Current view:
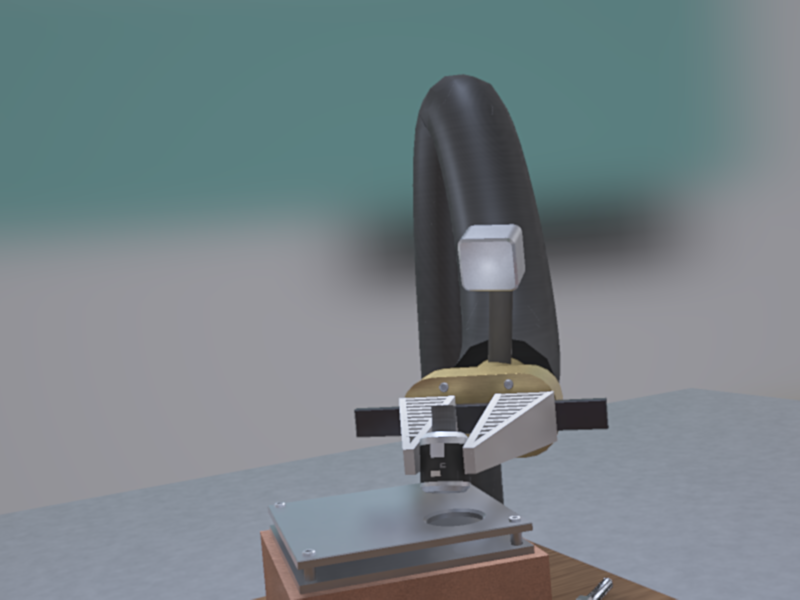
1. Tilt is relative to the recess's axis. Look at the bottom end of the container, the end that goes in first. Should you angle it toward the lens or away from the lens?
away
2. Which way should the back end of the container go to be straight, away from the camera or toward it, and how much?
Toward the camera, 18 degrees.
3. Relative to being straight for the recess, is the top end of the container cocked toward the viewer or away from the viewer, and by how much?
Away from the viewer, 18°
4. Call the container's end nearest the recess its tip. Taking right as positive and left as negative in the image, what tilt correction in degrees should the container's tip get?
3°
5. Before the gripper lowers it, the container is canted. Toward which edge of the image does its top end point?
Right
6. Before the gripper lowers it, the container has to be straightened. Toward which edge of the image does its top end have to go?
Left
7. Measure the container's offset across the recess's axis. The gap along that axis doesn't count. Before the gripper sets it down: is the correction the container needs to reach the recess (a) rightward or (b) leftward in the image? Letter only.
a
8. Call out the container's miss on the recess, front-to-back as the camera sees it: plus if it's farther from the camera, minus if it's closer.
-9.5 mm
